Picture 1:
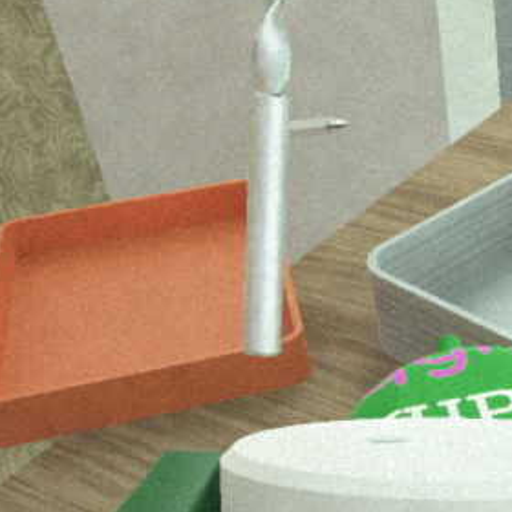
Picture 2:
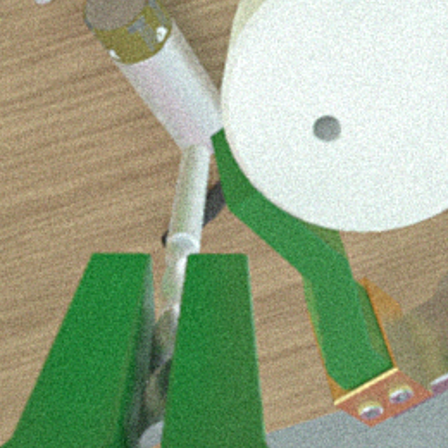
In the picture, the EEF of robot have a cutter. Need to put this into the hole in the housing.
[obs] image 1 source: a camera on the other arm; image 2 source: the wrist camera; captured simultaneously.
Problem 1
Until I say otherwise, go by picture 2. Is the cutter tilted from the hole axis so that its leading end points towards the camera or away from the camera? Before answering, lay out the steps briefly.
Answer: If it were straight, the cutter would be seen about 27° from end-on
It's seen about 25° from end-on
Its back end leans 27 - 25 = 2° towards the camera, so its leading end points away from the camera
So: Away

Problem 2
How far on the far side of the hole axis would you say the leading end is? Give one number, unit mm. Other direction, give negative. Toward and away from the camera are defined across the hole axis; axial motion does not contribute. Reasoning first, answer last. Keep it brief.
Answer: Picture 2: leading end at [196, 155], hole at [327, 129]
Picture 1: leading end at [261, 355], hole at [385, 439]
Let g be the gap along the axis, d the offset away from picture 2's camera, and s the offset to the right in picture 2
s ≈ -20.3 mm
In picture 2 it looks 2.4 mm out along the axis: 0.42 g + 0.9 d + 0.14 s = 2.4
In picture 1 it looks 9.8 mm out along the axis: 0.99 g - 0.09 d - 0.11 s = 9.8
Solving: g = 7.8 mm, d = 2.2 mm
So: 2.2

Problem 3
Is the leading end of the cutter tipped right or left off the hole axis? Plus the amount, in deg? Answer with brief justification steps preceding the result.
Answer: Leading end at [196, 155]
50 mm back along its center line: [168, 344]
If it were straight, that would be at [154, 356]
The difference has a component of 14.0 px right
At about 9.08 px/mm, that's 14.0 / 9.08 = 1.5 mm
Its back end leans asin(1.5 / 50) = 2° that way, so its leading end points left
So: Left, 2 deg

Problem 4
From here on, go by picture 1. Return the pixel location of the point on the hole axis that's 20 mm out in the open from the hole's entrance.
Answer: [386, 245]

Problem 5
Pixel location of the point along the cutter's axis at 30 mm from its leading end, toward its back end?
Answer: [270, 87]

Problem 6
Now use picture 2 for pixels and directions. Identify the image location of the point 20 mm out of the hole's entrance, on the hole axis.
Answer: [330, 188]

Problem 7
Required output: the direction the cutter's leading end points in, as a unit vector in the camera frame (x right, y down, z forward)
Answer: [0.03, -0.48, 0.88]

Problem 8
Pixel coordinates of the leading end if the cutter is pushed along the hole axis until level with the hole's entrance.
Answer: [200, 133]

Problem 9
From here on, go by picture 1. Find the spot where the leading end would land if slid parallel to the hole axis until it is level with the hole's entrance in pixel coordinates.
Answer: [262, 422]
